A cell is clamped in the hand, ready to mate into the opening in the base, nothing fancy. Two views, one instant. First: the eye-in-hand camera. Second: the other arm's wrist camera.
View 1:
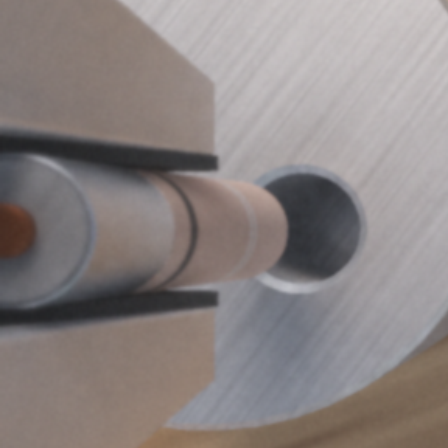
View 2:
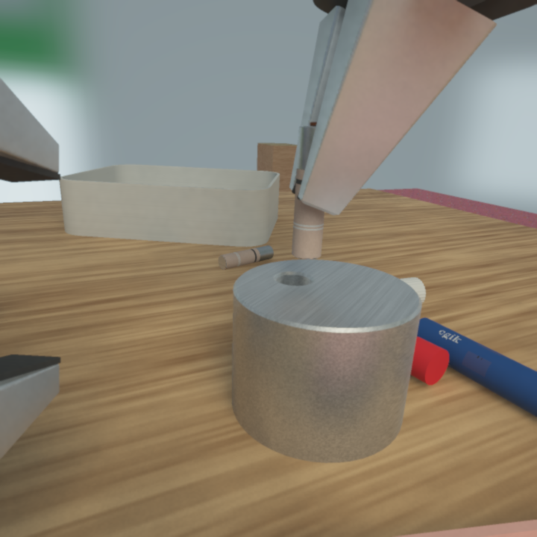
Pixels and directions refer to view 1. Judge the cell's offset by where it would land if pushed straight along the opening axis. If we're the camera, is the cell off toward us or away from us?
away from us

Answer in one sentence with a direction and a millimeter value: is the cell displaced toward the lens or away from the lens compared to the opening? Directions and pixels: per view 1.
It is displaced 4 mm away from the lens.

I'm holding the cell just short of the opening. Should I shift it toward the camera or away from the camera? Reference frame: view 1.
I should shift it toward the camera.
